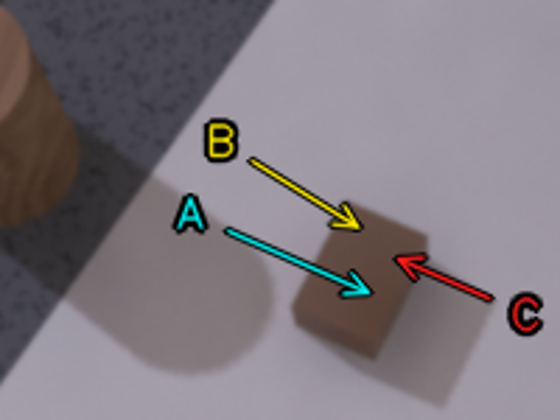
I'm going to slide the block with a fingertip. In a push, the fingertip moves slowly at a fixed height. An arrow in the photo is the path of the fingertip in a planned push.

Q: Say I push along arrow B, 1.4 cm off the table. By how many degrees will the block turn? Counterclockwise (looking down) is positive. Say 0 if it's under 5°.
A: -20
